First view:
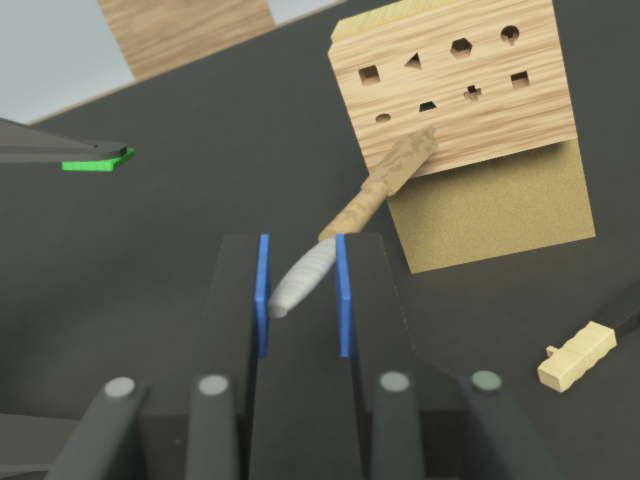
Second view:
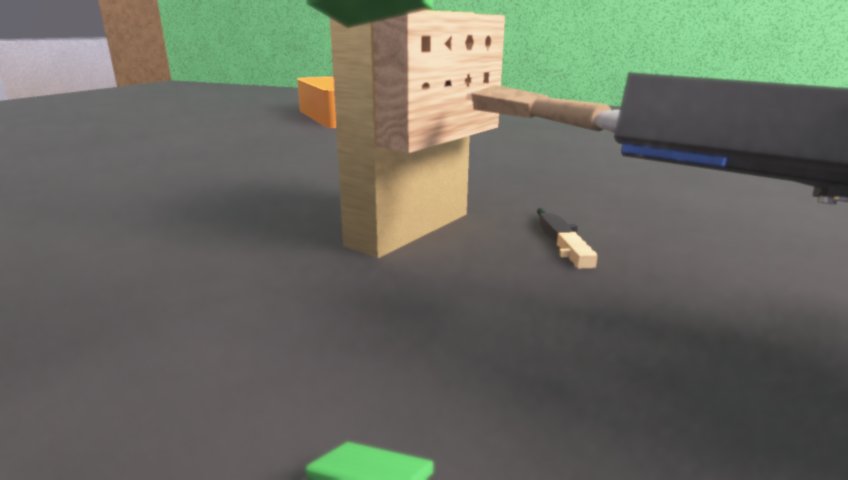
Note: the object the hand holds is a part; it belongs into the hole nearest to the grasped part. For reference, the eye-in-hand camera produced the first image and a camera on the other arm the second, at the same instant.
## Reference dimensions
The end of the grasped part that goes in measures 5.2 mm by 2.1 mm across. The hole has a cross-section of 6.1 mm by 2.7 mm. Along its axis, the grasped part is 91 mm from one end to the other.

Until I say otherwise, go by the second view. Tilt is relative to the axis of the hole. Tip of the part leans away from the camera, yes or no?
Yes
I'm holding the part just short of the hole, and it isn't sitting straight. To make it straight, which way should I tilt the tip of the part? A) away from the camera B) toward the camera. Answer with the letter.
B
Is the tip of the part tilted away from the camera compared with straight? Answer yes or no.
yes
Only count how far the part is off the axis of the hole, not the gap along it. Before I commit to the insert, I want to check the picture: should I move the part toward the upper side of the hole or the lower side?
Move it toward the upper side in the picture.
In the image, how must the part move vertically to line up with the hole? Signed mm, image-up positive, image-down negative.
+3.6 mm
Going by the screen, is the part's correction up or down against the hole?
The correction is up on the screen.
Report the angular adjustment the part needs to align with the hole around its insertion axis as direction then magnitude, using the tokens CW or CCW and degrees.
CW 12
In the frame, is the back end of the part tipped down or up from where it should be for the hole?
down
